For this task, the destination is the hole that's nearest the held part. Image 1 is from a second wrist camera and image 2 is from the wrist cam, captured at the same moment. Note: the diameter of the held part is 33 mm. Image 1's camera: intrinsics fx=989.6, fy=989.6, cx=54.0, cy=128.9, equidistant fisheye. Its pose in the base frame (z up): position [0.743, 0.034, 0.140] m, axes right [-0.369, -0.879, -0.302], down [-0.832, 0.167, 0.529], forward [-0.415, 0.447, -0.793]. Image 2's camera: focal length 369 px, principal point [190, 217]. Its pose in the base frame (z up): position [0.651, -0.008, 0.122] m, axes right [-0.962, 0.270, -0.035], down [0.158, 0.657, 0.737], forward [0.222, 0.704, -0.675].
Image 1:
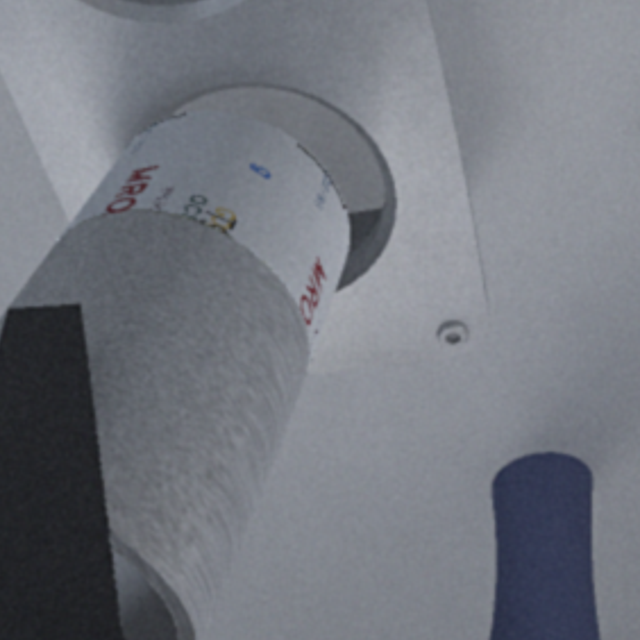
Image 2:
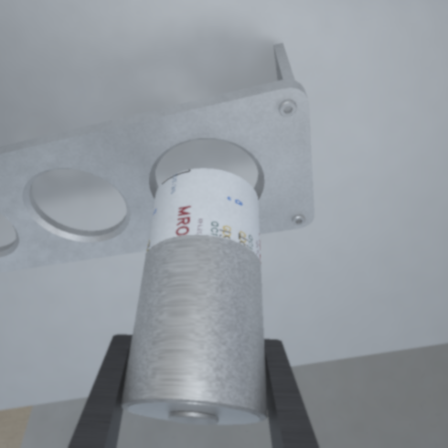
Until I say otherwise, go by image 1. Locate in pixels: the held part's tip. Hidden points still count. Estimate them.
[227, 219]
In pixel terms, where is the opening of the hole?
[259, 202]
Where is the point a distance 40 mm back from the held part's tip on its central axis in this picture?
[113, 434]
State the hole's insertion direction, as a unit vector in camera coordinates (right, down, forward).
[0.30, -0.53, 0.79]
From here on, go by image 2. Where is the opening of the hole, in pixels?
[206, 185]
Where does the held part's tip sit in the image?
[206, 202]
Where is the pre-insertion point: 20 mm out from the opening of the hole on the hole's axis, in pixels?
[205, 233]
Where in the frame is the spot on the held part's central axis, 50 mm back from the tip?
[196, 364]
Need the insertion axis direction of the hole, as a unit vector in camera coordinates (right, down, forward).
[0.04, -0.74, 0.67]
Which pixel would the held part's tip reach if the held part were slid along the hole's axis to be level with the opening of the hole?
[206, 194]
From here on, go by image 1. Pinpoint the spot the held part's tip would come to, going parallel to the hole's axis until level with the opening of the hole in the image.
[232, 201]
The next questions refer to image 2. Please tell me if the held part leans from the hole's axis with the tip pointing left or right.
right
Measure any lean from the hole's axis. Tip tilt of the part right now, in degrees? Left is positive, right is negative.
-2°
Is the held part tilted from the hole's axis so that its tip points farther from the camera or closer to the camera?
closer
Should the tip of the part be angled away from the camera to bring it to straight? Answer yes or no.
yes
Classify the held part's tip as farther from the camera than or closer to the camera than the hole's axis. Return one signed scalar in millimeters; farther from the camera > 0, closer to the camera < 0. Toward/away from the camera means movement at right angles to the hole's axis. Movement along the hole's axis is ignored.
3.7
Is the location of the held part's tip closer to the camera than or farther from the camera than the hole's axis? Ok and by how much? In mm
farther, 3.7 mm
